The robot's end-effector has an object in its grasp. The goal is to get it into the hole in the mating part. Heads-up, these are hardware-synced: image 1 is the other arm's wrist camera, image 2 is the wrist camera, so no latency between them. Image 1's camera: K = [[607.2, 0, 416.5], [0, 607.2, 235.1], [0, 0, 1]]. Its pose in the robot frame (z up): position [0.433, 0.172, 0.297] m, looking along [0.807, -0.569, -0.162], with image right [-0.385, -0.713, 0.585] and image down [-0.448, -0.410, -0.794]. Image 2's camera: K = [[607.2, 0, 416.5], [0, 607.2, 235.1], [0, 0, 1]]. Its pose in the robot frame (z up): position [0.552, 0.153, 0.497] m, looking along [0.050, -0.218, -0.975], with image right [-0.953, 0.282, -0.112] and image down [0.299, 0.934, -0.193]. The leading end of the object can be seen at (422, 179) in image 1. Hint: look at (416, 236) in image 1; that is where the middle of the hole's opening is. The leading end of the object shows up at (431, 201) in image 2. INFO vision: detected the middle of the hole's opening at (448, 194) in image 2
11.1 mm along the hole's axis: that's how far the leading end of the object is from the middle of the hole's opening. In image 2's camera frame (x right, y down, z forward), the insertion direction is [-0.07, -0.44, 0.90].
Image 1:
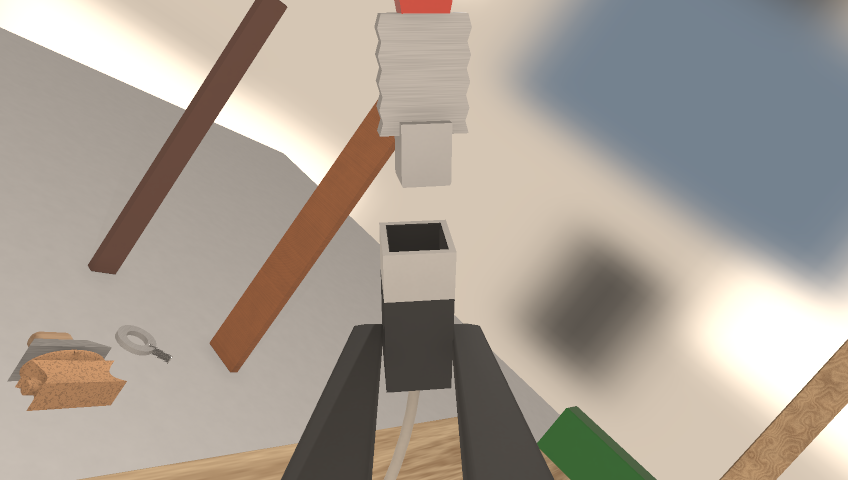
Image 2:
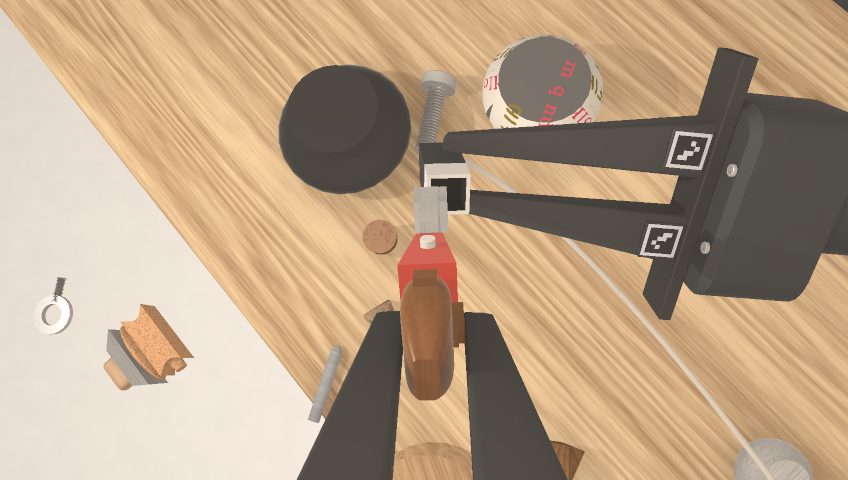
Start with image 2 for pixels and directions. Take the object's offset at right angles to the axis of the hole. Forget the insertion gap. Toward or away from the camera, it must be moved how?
Away from the camera
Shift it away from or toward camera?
Away
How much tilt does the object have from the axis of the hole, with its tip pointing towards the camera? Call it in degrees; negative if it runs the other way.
-2
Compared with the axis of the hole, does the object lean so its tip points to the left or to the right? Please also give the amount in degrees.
right, 6°
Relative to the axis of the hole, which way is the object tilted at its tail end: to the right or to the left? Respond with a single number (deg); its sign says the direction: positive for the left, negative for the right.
+6
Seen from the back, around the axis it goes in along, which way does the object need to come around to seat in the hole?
Clockwise
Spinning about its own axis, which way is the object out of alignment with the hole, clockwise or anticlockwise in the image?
It's out anticlockwise.
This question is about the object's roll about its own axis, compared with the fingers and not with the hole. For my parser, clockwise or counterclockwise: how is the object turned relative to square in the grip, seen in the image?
counterclockwise
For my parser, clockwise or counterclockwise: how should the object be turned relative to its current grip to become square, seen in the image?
clockwise
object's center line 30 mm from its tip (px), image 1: (422, 47)
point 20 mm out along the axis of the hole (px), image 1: (416, 155)
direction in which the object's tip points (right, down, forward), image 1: [0.00, 0.93, 0.37]
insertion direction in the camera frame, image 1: [0.00, 0.88, 0.47]
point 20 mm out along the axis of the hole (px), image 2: (455, 216)
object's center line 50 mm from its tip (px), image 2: (429, 268)
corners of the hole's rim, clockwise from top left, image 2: (431, 179), (465, 178), (464, 209), (431, 211)
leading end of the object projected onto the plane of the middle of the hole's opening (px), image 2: (428, 189)
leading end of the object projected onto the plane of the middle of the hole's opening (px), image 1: (422, 221)
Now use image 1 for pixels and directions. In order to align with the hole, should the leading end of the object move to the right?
no
